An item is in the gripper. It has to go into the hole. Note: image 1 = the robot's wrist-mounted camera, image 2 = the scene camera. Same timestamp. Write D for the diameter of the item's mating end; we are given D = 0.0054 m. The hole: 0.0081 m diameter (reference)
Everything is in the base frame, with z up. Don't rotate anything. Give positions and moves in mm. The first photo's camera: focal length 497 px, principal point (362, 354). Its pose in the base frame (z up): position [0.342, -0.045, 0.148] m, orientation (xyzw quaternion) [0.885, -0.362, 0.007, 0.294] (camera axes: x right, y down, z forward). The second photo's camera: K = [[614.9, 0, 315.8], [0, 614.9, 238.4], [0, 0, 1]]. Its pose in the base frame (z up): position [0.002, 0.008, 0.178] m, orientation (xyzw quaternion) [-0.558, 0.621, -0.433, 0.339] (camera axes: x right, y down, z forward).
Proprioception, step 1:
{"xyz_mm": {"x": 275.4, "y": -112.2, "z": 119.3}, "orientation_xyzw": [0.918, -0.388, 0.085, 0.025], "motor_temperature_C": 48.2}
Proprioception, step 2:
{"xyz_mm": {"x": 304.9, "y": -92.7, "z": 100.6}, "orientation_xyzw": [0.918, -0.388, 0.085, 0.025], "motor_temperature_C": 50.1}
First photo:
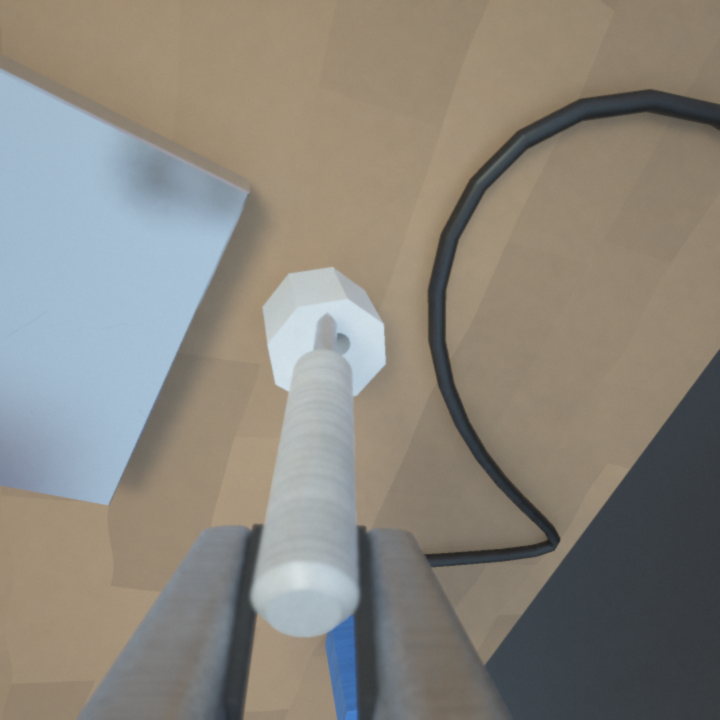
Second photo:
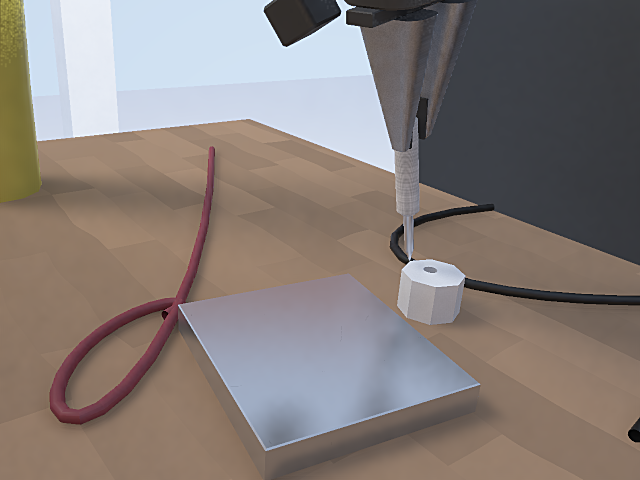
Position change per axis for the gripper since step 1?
{"x": 29.5, "y": 19.5, "z": -18.7}
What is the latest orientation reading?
[0.918, -0.388, 0.085, 0.025]
